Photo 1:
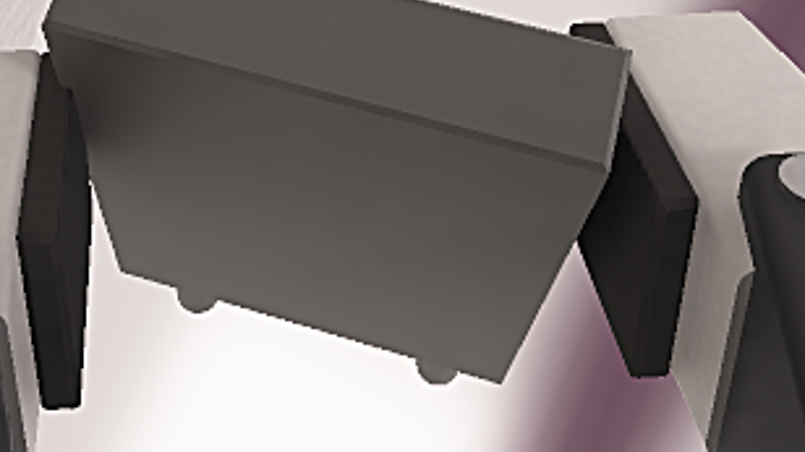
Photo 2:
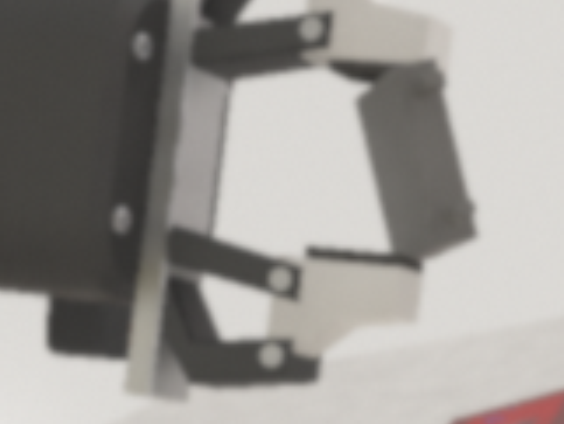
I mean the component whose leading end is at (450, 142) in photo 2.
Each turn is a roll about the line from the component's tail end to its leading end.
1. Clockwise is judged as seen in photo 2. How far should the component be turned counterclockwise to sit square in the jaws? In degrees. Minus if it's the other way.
-21
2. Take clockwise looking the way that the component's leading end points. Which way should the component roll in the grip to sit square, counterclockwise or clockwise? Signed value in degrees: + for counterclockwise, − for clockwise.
21
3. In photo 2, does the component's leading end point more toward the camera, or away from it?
toward
